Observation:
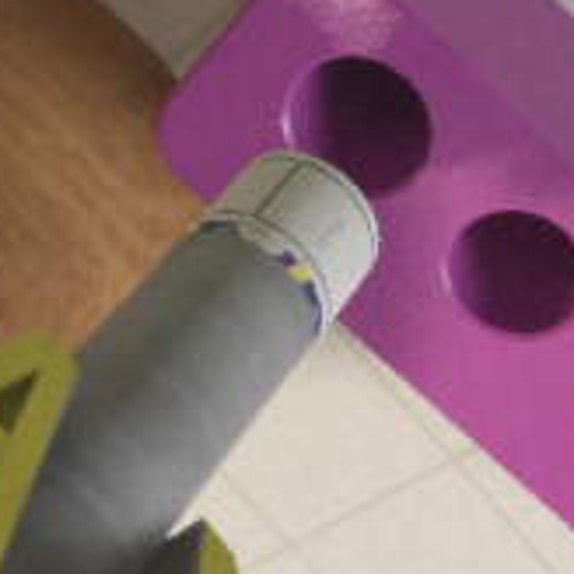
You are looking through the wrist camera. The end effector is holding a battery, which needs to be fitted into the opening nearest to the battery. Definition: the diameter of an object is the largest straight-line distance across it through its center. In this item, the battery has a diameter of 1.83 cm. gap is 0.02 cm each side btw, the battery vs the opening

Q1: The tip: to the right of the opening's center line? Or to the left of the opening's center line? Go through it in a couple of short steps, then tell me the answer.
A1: Tip at (308, 218), opening at (356, 128)
Gap along the axis ≈ 23.8 mm
Pushed straight in, it lands at (364, 131)
Its miss has a component of 8.0 px right
Scale that way ≈ 7.58 px/mm
Offset = 8.0 / 7.58 = 1.1 mm
=> Right

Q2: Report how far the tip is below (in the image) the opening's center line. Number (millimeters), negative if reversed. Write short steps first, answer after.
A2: Tip at (308, 218), opening at (356, 128)
Gap along the axis ≈ 23.8 mm
Pushed straight in, it lands at (364, 131)
Its miss has a component of 2.4 px toward the bottom of the picture
Scale that way ≈ 7.2 px/mm
Offset = 2.4 / 7.2 = 0.3 mm
=> 0.3

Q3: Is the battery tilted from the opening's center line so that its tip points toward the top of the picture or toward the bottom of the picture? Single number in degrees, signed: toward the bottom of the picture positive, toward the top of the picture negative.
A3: -7

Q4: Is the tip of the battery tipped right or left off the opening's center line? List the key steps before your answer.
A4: Tip at (308, 218)
50 mm back along its center line: (62, 511)
If it were straight, that would be at (137, 482)
The difference has a component of 89.2 px left
At about 10.37 px/mm, that's 89.2 / 10.37 = 8.6 mm
Its tail end leans asin(8.6 / 50) = 10° that way, so its tip points right
=> Right
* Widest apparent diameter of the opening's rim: 147 px
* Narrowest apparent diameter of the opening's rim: 128 px
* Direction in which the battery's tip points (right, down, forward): [0.43, -0.63, 0.65]
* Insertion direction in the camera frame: [0.27, -0.57, 0.78]
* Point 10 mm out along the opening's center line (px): (334, 162)
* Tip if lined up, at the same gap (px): (299, 214)
